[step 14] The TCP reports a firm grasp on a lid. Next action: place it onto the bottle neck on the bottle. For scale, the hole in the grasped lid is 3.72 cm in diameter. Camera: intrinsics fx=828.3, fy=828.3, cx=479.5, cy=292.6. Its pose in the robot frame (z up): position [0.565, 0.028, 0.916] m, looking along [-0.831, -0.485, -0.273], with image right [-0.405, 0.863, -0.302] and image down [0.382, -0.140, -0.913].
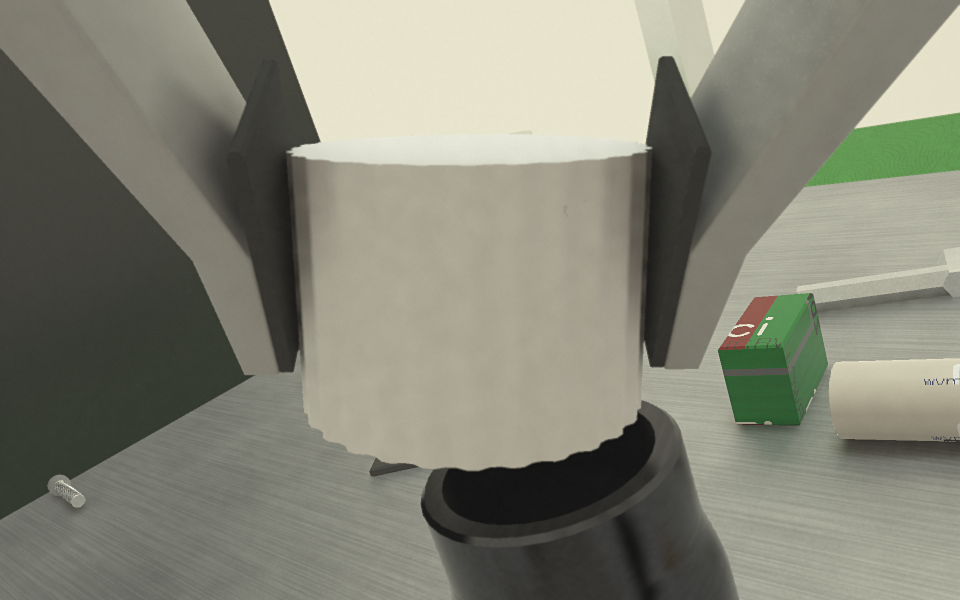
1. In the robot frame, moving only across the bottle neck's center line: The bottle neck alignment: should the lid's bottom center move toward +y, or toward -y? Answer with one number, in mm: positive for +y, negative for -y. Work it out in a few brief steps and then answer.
Move to the right ≈ 6.6 mm, along [-0.52, 0.85, 0.00]
Move further from the camera ≈ 1.0 mm, along [-0.85, -0.52, 0.00]
y: 6.6 × 0.85 + 1.0 × -0.52 = 5.1 mm
So: 5.1
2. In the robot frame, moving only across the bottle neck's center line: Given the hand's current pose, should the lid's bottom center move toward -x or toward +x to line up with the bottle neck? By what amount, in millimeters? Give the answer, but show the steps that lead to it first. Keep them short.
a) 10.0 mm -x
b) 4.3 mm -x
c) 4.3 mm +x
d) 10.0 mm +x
Move to the right ≈ 6.6 mm, along [-0.52, 0.85, 0.00]
Move further from the camera ≈ 1.0 mm, along [-0.85, -0.52, 0.00]
x: 6.6 × -0.52 + 1.0 × -0.85 = -4.3 mm
So: b
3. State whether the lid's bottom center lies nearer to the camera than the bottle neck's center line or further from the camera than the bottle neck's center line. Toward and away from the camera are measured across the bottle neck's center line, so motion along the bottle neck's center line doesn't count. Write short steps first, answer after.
Bottom at [472, 394], bottle neck at [546, 457]
Gap along the axis ≈ 12.5 mm
Pushed straight on, it lands at [501, 476]
Its miss has a component of 3.6 px nearer to the camera
Scale that way ≈ 3.59 px/mm
Offset = 3.6 / 3.59 = 1.0 mm
So: Nearer
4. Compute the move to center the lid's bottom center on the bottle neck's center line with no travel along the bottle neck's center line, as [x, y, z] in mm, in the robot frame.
[-4.3, 5.1, 0.0]
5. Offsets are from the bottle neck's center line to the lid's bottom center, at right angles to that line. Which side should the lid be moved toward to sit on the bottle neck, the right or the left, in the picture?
right
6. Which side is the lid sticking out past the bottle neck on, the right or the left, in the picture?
left
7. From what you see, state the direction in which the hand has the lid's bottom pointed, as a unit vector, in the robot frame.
[0.15, -0.25, -0.96]
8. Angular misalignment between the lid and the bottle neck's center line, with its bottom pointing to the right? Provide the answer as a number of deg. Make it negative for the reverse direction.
-17
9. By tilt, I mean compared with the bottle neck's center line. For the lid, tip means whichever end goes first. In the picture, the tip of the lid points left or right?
left
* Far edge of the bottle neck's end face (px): [526, 407]
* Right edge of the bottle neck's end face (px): [667, 416]
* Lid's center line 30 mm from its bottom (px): [469, 159]
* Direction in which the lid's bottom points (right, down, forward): [0.01, 0.97, 0.25]
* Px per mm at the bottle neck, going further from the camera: 3.6
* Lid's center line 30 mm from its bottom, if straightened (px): [396, 172]
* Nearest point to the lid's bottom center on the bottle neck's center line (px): [519, 375]
